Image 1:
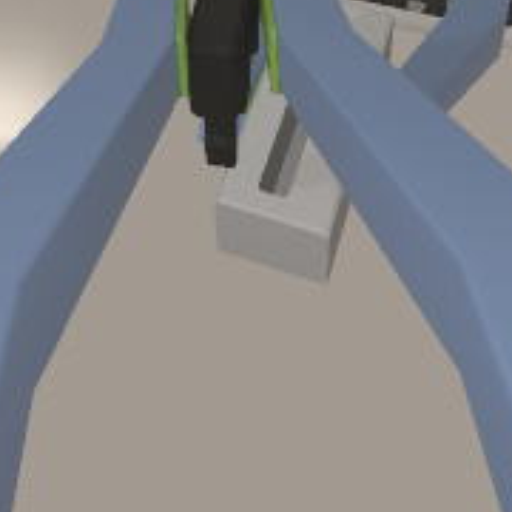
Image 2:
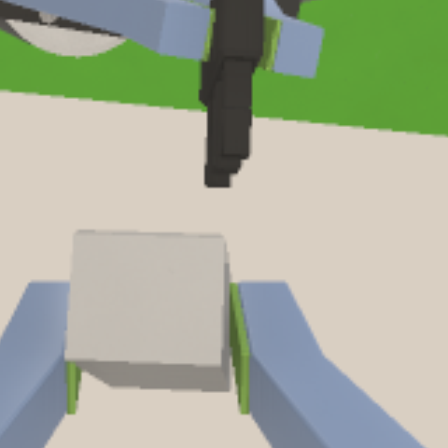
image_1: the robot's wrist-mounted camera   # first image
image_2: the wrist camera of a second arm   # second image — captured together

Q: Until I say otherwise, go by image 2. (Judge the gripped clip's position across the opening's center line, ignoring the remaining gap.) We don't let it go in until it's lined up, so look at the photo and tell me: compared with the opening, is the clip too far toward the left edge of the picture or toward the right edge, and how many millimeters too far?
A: Toward the right edge, 8 mm
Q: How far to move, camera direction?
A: 11 mm toward the camera.
